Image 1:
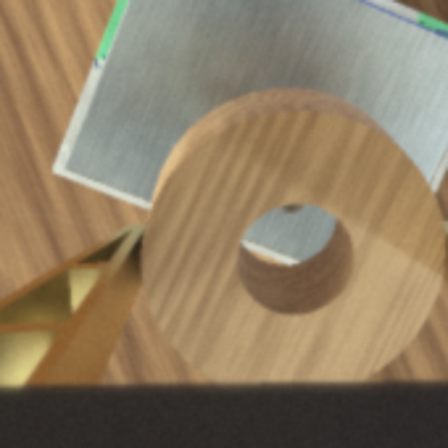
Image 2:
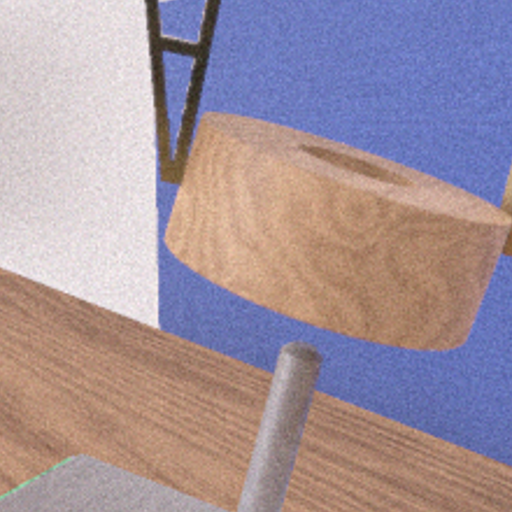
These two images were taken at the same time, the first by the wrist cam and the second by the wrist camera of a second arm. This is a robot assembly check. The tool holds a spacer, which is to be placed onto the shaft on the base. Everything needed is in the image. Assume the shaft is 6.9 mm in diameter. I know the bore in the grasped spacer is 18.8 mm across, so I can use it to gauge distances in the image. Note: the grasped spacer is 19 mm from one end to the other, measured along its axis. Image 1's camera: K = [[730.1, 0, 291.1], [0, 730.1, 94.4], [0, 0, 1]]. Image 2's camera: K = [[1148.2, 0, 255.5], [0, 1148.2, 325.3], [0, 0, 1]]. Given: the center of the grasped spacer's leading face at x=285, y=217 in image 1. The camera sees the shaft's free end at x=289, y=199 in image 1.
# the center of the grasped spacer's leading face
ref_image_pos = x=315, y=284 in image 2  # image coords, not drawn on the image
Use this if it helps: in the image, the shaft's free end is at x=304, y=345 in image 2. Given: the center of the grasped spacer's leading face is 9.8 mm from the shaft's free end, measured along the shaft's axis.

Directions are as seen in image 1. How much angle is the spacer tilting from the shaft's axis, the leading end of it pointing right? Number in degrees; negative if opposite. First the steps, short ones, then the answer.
Leading end at x=285, y=217
10 mm back along its center line: x=291, y=238
If it were straight, that would be at x=287, y=237
The difference has a component of 3.9 px right
At about 5.87 px/mm, that's 3.9 / 5.87 = 0.7 mm
Its rear end leans asin(0.7 / 10) = 4° that way, so its leading end points left
Answer: -4

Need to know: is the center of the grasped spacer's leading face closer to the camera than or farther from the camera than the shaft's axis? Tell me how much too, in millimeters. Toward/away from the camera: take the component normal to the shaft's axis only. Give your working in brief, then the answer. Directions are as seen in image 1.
Image 1: leading end at x=285, y=217, shaft at x=289, y=199
Image 2: leading end at x=315, y=284, shaft at x=304, y=345
Let g be the gap along the axis, d the offset away from image 1's camera, and s the offset to the right in image 1
s ≈ -0.8 mm
In image 1 it looks 3.1 mm out along the axis: 0.31 g + 0.95 d + 0.01 s = 3.1
In image 2 it looks 9.4 mm out along the axis: 0.96 g - 0.26 d + 0.06 s = 9.4
Solving: g = 9.9 mm, d = 0.1 mm
Answer: Farther, 0.1 mm

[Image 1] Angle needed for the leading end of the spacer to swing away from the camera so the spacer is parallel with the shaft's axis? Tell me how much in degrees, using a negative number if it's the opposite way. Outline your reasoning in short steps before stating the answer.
If it were straight, the spacer would be seen about 20° from end-on
It's seen about 21° from end-on
Its rear end leans 21 - 20 = 1° farther from the camera, so its leading end points closer to the camera
Answer: 1

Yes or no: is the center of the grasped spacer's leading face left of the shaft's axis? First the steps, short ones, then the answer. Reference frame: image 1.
Leading end at x=285, y=217, shaft at x=289, y=199
Gap along the axis ≈ 9.8 mm
Pushed straight on, it lands at x=285, y=200
Its miss has a component of 4.3 px left
Scale that way ≈ 5.07 px/mm
Offset = 4.3 / 5.07 = 0.8 mm
Answer: Yes
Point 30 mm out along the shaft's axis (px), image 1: x=293, y=260
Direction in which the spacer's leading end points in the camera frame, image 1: [-0.09, -0.19, 0.98]
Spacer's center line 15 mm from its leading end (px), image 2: x=348, y=192
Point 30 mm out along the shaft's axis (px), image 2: x=356, y=157
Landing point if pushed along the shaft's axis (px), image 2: x=299, y=344
